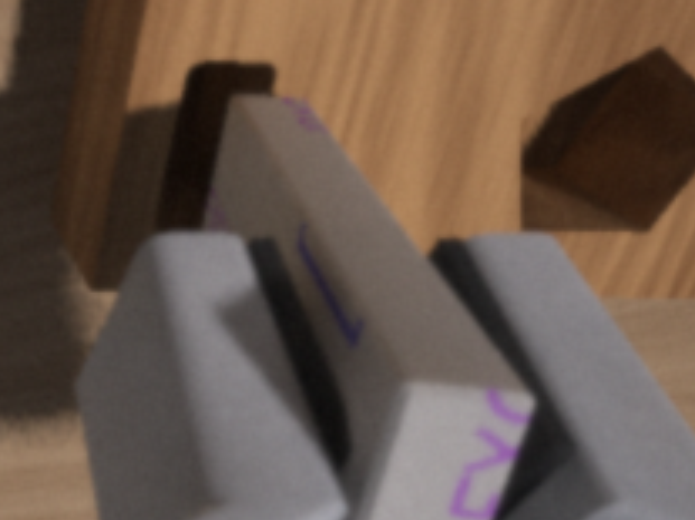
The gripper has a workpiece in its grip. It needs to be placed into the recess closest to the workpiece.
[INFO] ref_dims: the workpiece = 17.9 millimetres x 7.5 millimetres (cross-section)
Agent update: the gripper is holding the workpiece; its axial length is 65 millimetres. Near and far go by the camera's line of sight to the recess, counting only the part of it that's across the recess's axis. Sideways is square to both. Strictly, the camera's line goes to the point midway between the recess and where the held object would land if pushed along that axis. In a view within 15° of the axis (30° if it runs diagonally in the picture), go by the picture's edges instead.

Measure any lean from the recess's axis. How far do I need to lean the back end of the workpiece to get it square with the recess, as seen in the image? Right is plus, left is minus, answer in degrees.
5°
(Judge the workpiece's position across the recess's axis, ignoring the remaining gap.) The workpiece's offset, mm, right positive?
0.9 mm
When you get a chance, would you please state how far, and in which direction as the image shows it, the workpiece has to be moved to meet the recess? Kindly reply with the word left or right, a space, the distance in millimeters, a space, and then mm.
left 0.9 mm
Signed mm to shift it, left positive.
0.9 mm
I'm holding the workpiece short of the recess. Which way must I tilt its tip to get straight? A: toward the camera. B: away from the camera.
A
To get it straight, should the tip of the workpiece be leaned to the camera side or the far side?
Lean it 11° to the camera side.
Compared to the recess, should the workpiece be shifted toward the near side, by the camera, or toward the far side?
Toward the near side, 3.8 mm.
